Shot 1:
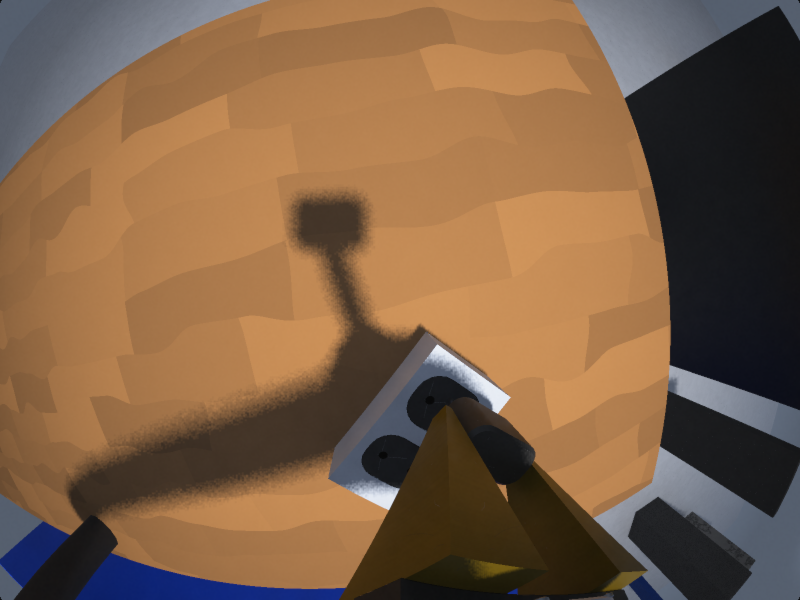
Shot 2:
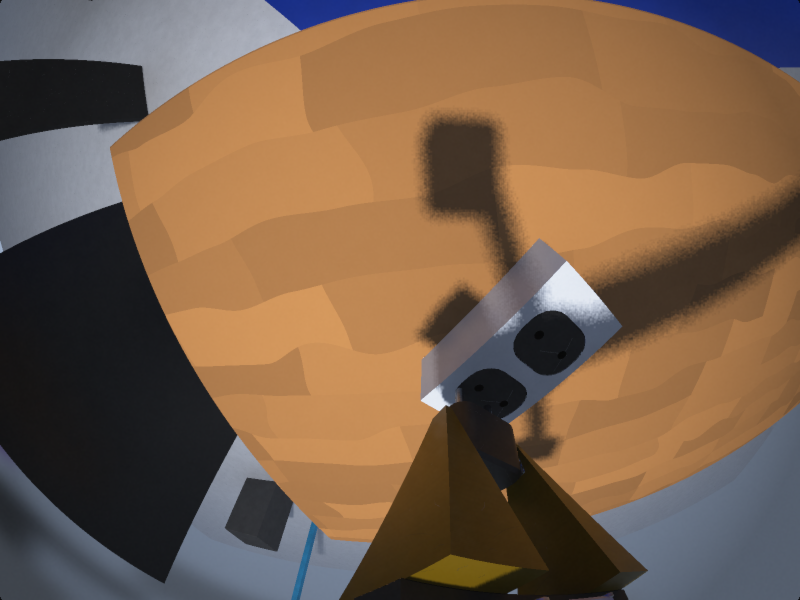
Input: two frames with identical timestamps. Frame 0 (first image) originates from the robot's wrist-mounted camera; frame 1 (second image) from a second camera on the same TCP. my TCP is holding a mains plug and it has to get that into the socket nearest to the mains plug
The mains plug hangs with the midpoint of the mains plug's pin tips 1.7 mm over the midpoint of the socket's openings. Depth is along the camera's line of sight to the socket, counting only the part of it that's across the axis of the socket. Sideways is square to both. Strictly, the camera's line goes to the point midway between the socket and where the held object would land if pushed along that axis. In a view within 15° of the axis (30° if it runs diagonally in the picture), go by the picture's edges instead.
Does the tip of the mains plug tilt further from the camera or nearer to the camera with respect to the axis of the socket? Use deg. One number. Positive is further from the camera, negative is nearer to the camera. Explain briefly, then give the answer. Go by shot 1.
Tip at (463, 409)
30 mm back along its center line: (484, 439)
If it were straight, that would be at (482, 437)
The difference has a component of 2.6 px further from the camera
At about 1.83 px/mm, that's 2.6 / 1.83 = 1.4 mm
Its tail end leans asin(1.4 / 30) = 3° that way, so its tip points nearer to the camera
So: -3

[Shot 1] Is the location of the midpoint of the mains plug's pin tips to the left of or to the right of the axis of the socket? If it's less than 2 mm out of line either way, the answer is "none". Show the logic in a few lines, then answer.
Tip at (463, 409), socket at (444, 409)
Gap along the axis ≈ 1.7 mm
Pushed straight in, it lands at (462, 407)
Its miss has a component of 16.8 px to the right
Scale that way ≈ 1.96 px/mm
Offset = 16.8 / 1.96 = 8.6 mm
So: Right

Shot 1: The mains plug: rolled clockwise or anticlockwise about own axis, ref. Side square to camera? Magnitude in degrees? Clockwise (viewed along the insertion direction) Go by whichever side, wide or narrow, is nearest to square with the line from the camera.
21 degrees anticlockwise

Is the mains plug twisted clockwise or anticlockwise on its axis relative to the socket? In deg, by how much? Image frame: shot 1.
2 degrees anticlockwise
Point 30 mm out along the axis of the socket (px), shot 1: (458, 438)
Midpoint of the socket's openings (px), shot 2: (491, 396)
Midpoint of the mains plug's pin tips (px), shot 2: (473, 398)
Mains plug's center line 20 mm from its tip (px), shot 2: (476, 428)
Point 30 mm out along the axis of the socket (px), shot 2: (501, 442)
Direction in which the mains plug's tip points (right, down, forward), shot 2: [0.11, -0.41, 0.90]
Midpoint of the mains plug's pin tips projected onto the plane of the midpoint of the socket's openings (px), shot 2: (473, 396)

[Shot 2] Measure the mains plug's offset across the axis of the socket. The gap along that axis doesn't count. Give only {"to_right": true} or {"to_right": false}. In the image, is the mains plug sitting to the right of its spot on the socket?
{"to_right": false}

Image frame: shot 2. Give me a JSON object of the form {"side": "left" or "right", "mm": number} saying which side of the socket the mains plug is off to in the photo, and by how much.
{"side": "left", "mm": 9.4}

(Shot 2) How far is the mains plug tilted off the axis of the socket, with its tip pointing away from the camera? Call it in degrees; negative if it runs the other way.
+2

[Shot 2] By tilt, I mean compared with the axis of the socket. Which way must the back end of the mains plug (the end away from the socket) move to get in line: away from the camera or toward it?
Away from the camera
